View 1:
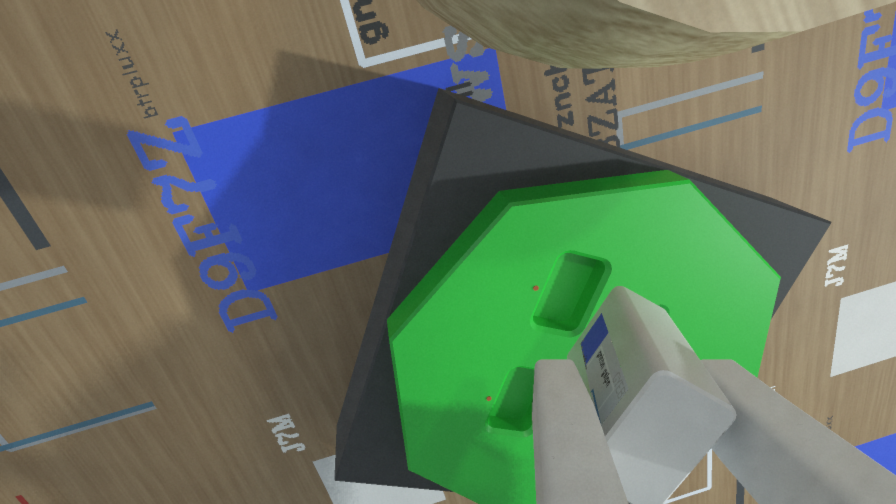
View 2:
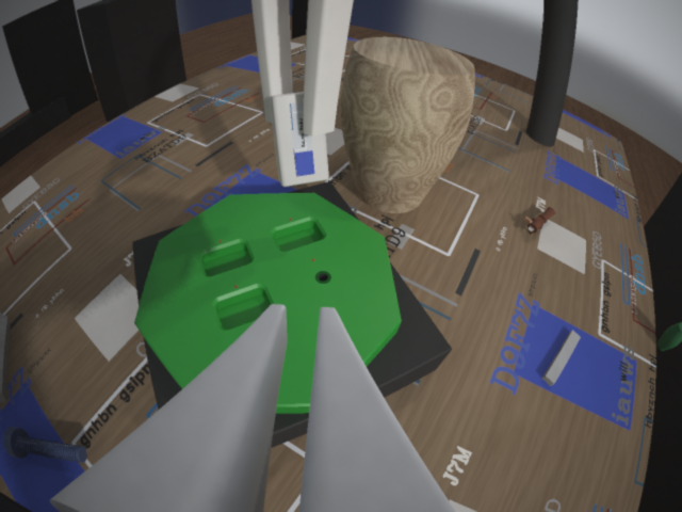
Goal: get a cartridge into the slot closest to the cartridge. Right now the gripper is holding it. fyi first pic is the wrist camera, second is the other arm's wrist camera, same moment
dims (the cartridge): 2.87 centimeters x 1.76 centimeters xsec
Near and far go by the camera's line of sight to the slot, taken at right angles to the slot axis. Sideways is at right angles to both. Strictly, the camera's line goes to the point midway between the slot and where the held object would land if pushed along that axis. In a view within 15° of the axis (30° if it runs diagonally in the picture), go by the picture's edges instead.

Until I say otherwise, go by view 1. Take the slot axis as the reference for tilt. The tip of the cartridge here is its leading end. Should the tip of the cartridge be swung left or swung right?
It should be swung left.
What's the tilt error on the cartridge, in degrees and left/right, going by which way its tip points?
9° right
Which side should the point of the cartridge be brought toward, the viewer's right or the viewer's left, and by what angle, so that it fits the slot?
The viewer's left, 9°
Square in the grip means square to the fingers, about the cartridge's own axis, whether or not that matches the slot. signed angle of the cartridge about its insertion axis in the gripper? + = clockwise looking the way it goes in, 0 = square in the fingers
+28°
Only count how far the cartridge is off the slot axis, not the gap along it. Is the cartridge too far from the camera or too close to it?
Too close to the camera, by 8.2 mm.
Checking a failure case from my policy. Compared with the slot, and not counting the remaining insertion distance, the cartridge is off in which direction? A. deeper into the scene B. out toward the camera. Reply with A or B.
B
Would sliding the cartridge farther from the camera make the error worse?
No
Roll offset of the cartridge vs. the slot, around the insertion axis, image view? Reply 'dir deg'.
cw 10
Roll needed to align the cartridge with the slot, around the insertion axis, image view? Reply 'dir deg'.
ccw 10
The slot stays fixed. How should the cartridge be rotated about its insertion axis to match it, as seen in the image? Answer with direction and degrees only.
counterclockwise 10 degrees
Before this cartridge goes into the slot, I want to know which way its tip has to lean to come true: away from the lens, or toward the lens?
Toward the lens
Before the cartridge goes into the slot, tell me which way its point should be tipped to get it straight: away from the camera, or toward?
Toward
